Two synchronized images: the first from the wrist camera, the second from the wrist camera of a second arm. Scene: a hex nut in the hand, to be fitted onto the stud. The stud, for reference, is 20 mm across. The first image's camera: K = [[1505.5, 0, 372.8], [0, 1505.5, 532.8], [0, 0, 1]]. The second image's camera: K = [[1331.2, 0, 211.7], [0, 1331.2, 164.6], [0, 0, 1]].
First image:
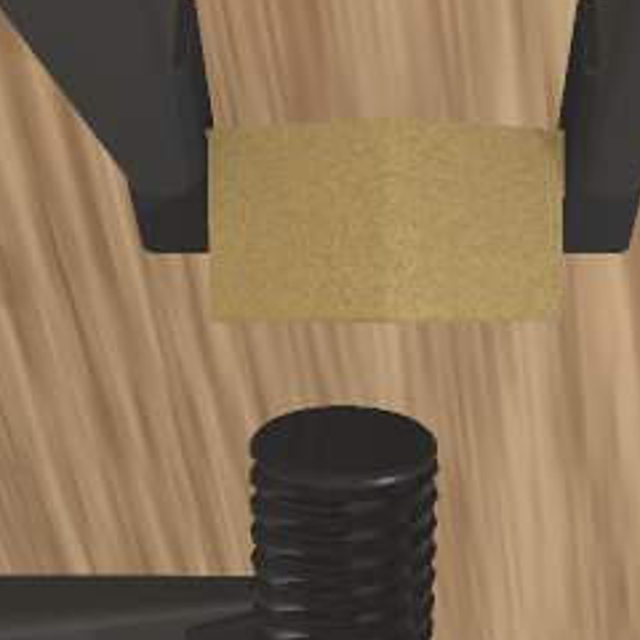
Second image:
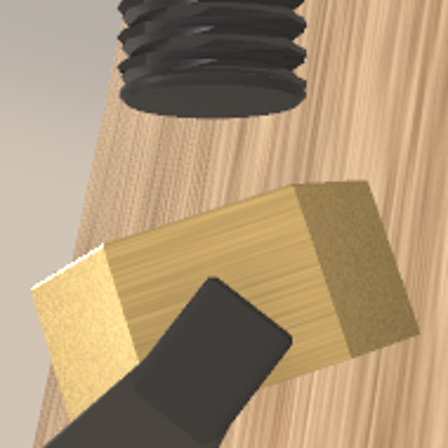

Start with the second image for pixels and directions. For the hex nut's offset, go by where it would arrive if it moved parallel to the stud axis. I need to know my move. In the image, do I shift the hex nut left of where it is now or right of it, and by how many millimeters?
Right of it, 1.4 mm
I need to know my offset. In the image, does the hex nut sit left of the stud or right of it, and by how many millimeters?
Left of it, 1.4 mm
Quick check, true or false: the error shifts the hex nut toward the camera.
False
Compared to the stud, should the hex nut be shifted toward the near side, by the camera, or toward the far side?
Toward the near side, 4.0 mm.
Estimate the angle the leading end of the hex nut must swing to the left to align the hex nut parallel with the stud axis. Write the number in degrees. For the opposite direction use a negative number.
-18
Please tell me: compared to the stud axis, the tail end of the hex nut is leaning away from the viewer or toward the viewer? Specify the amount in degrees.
Toward, 1°
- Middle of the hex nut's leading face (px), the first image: x=385, y=320
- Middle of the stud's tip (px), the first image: x=343, y=438
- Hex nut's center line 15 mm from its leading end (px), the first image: x=385, y=162
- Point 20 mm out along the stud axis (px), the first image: x=344, y=246
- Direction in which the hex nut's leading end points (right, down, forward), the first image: [0.00, 0.99, 0.15]
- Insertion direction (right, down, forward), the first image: [-0.01, 0.90, 0.45]
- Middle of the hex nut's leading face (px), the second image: x=199, y=232
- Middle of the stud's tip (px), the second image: x=212, y=102
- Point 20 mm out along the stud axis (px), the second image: x=212, y=297
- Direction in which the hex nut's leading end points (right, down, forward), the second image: [-0.31, -0.94, 0.16]
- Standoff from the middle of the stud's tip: 13.1 mm
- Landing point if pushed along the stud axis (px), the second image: x=199, y=110
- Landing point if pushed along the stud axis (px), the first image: x=383, y=444
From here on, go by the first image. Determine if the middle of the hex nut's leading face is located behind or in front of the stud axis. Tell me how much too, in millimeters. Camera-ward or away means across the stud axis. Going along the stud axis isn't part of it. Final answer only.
In front, 1.4 mm
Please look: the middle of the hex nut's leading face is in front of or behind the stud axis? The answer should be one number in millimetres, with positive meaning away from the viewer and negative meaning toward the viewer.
-1.4
